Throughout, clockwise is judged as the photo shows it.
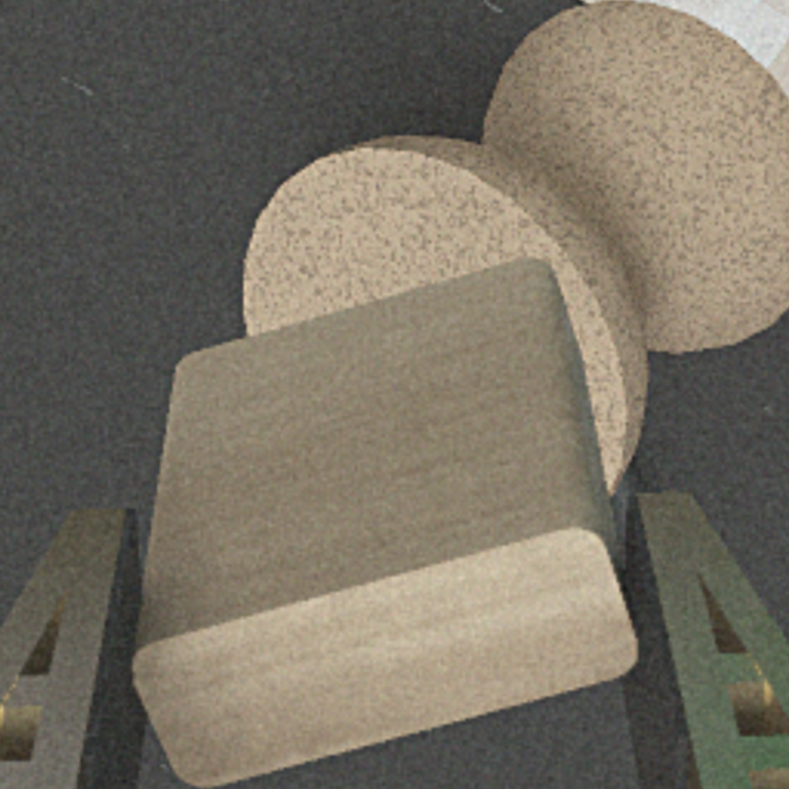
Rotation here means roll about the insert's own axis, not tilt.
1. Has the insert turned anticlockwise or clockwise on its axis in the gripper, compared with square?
anticlockwise
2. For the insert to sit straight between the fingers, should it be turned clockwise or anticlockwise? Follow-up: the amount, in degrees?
clockwise, 17°
